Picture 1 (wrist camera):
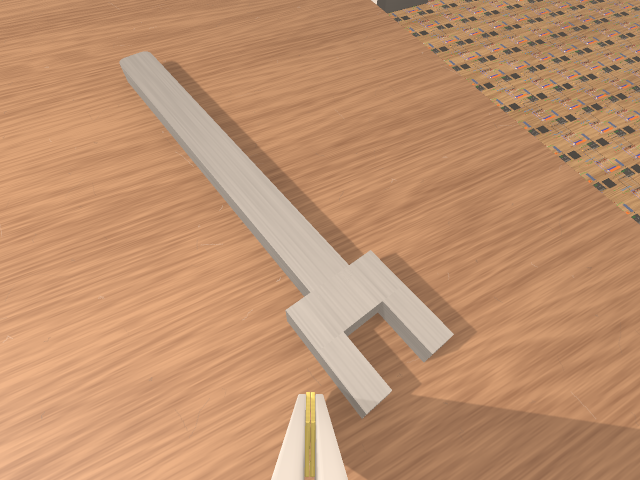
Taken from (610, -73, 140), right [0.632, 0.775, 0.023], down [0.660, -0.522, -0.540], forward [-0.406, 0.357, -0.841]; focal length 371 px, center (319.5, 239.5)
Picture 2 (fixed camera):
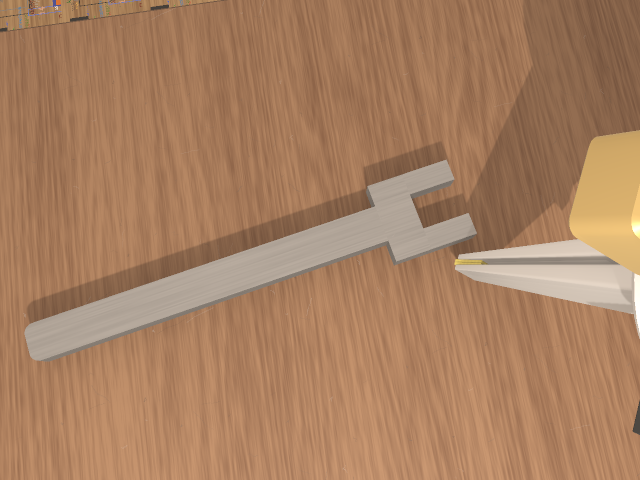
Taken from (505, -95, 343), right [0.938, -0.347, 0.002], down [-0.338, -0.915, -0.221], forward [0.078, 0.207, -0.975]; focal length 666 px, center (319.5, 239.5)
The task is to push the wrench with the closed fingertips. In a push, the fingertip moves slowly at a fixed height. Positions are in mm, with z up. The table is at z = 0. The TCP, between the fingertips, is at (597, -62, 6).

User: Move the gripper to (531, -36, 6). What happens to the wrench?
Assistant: It slides along with almost no turn.

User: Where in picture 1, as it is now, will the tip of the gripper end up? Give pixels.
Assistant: (263, 241)

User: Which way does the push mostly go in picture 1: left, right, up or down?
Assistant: up

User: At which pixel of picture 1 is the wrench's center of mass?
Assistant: (248, 191)

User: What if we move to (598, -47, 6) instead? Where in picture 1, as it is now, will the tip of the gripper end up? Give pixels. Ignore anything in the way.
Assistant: (348, 389)

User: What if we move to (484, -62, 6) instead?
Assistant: (155, 202)

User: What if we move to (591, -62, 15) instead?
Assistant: (300, 397)
